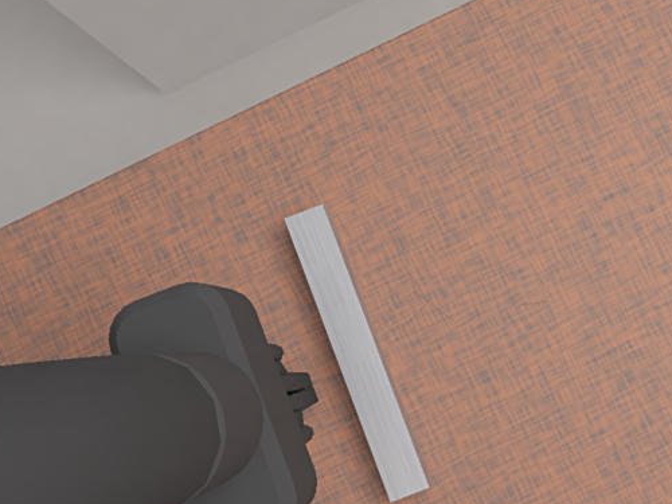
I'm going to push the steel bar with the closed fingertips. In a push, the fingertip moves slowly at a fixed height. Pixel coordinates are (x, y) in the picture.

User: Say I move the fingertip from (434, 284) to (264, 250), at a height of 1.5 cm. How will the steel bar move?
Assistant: It slides, and turns counterclockwise by about 25° (seen from above).
